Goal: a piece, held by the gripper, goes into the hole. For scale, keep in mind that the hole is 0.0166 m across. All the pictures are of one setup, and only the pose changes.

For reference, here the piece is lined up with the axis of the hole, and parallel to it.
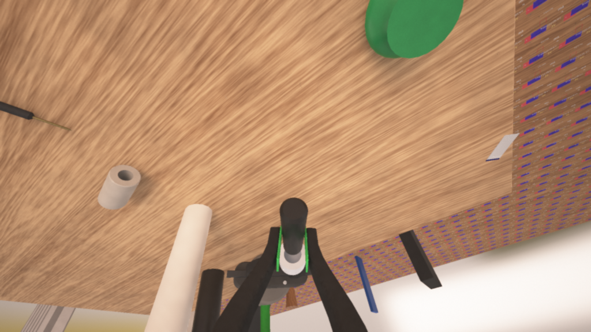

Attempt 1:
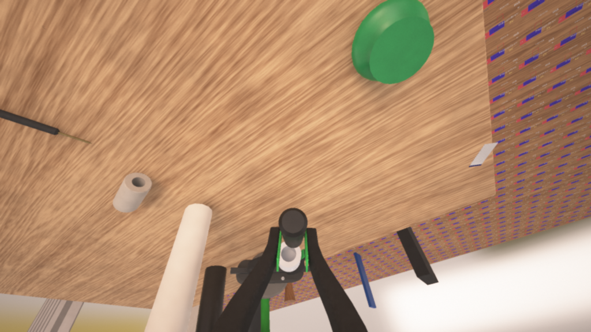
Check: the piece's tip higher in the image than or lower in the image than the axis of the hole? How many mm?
1 mm lower
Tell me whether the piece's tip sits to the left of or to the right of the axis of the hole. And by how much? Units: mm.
5 mm right
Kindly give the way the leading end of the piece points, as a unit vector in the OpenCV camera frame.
[0.00, 0.42, 0.91]
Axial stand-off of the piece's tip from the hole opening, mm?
Can't tell exactly from nearly end-on: roughly 47 to 74 mm. A side view would help.

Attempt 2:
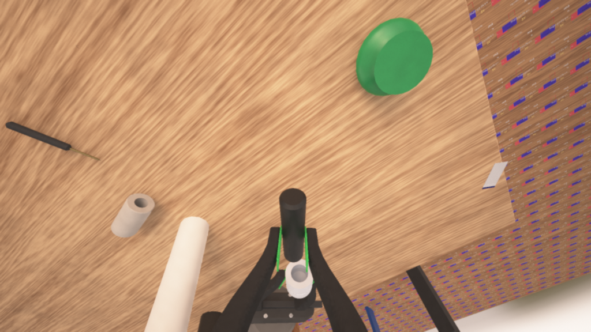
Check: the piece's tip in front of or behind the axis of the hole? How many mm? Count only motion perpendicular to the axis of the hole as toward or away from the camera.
1 mm in front
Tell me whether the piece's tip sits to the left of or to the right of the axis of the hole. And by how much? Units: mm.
5 mm left
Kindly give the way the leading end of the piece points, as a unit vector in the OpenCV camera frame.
[0.00, 0.71, 0.71]
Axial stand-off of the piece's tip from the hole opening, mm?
Can't tell exactly at this size: roughly 32 to 57 mm. A closer look would help.

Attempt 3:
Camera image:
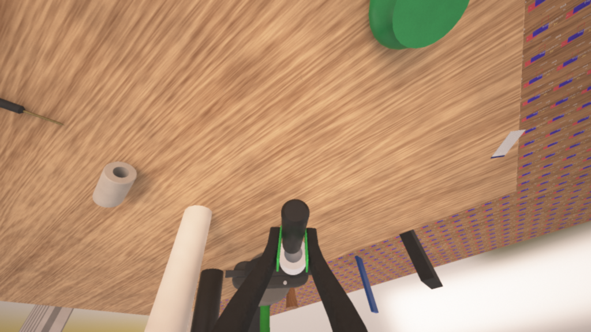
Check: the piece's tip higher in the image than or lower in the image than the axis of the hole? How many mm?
2 mm higher
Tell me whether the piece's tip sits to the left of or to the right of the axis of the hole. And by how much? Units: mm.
1 mm left
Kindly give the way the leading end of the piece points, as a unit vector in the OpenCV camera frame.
[-0.04, 0.54, 0.84]
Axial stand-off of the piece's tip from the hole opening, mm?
Can't tell exactly from nearly end-on: roughly 8 to 30 mm. A side view would help.

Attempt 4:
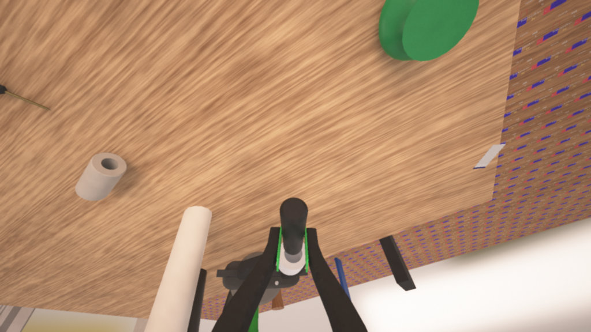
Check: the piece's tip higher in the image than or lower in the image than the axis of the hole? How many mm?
1 mm higher
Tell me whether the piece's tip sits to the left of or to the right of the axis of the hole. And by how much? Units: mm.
3 mm left
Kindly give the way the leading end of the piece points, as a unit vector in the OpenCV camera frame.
[-0.01, 0.56, 0.83]
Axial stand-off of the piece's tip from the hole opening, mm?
Can't tell exactly from nearly end-on: roughly 8 to 31 mm. A side view would help.

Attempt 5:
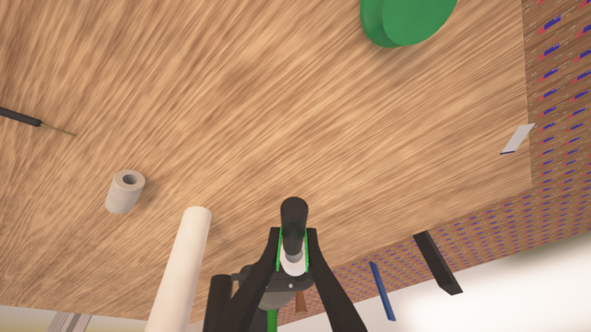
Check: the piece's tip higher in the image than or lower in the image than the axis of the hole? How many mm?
0 mm
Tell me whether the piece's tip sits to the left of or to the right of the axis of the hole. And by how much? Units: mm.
0 mm
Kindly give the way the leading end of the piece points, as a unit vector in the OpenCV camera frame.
[-0.02, 0.58, 0.82]
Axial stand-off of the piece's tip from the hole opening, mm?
Can't tell exactly from nearly end-on: roughly 8 to 31 mm. A side view would help.

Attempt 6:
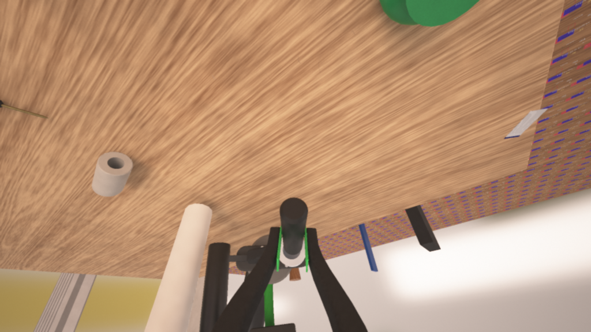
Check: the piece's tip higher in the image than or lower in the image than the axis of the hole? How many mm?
1 mm higher
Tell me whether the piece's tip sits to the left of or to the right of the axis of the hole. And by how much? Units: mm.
1 mm right
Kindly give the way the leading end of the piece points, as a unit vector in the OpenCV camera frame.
[-0.01, 0.56, 0.83]
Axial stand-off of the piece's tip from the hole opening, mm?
Can't tell exactly from nearly end-on: roughly 6 to 28 mm. A side view would help.

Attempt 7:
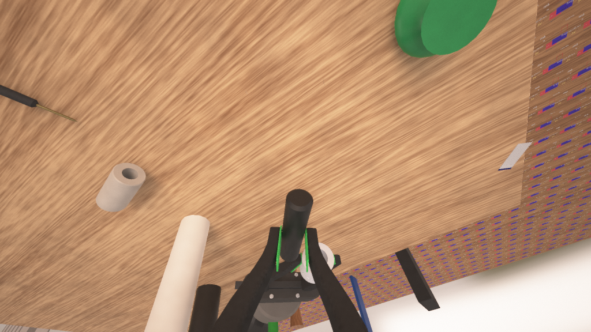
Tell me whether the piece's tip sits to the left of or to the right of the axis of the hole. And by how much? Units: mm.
24 mm left
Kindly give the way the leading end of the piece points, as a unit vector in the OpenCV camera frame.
[-0.10, 0.69, 0.71]
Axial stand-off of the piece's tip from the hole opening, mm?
Can't tell exactly at this size: roughly 0 to 21 mm. A closer look would help.
